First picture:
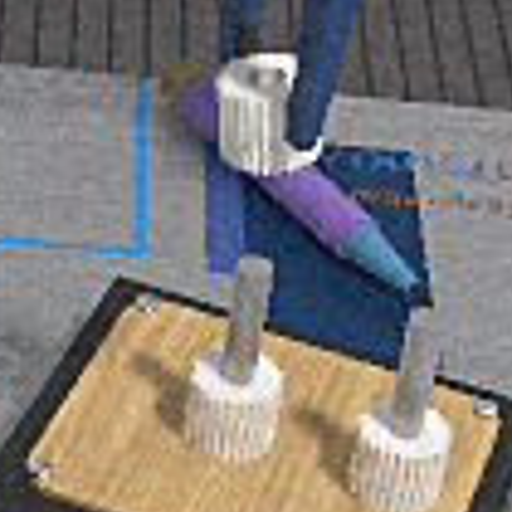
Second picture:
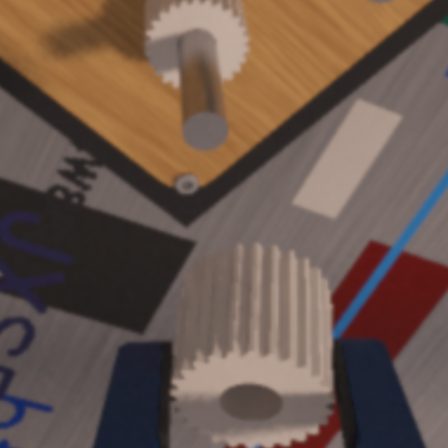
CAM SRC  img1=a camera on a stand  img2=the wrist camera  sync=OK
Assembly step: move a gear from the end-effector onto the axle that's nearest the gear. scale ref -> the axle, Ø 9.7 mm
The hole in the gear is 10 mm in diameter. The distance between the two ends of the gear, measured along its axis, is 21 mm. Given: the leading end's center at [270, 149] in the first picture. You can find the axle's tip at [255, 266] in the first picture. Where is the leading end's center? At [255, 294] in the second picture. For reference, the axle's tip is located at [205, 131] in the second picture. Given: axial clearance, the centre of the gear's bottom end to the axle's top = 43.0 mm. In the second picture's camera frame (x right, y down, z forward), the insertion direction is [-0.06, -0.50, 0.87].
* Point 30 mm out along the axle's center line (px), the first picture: [270, 174]
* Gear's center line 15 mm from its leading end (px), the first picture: [268, 97]
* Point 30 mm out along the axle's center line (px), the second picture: [214, 223]
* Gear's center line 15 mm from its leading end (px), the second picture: [252, 368]
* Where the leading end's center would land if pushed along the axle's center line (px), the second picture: [234, 150]
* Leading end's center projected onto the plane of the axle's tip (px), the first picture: [249, 283]
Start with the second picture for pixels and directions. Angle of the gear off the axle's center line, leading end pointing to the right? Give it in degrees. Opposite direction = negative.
8
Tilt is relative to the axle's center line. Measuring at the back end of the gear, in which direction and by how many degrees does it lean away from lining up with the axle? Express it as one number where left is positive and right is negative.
+8°
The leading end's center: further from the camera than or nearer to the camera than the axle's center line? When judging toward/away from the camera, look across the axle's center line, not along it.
Further
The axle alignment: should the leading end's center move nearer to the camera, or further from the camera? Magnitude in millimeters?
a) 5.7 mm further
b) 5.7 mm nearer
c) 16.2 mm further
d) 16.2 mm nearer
b
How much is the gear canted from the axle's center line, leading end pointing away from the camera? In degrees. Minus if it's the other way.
-6
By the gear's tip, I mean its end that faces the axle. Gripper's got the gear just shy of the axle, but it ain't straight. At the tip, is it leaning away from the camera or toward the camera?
Toward
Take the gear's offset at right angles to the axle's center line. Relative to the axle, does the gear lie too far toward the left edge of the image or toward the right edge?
It lies too far toward the right edge.
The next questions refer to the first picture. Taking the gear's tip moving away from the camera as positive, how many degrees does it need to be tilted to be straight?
2°
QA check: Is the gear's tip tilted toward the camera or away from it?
The tip is tilted 2° toward the camera.
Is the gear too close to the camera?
Yes.
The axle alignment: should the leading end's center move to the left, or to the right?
Right
